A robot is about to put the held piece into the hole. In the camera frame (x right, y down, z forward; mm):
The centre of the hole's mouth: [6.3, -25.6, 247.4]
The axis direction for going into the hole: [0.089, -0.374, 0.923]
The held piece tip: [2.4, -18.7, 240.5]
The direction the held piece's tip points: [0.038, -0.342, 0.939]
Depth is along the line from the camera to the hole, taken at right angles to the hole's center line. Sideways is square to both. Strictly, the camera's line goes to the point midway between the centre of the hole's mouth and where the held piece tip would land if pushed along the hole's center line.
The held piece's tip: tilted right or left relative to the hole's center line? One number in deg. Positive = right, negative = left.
-2
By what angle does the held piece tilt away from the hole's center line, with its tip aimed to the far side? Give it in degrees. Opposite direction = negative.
3
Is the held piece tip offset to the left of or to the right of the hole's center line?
left
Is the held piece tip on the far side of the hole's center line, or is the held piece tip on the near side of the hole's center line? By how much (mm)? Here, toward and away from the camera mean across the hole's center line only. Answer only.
4.4 mm to the far side
